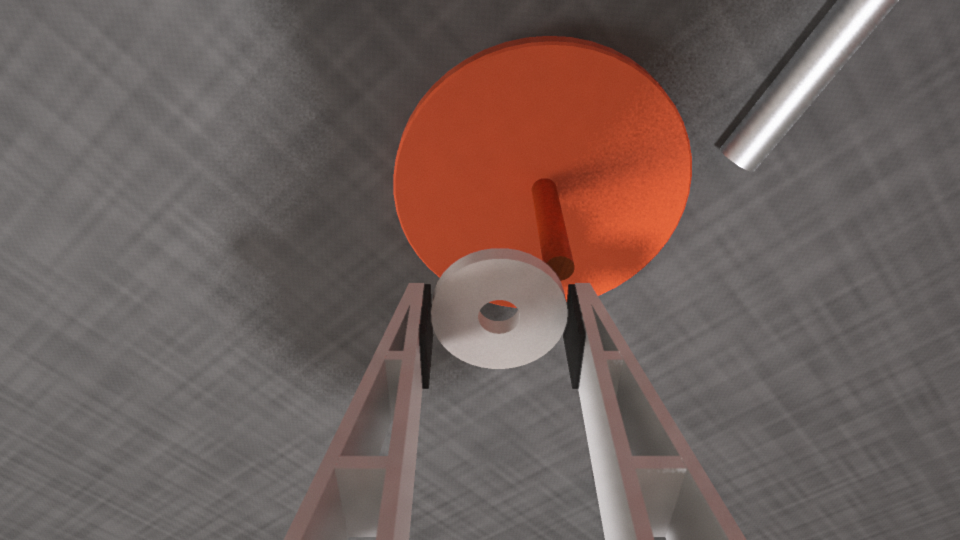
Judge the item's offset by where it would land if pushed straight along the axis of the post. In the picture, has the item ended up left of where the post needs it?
Yes

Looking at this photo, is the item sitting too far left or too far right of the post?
It's sitting too far left.

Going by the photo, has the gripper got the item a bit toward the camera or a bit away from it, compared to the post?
A bit away from the camera, 4.8 mm.

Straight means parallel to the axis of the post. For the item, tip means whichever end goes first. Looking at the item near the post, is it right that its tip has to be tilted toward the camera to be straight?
Yes
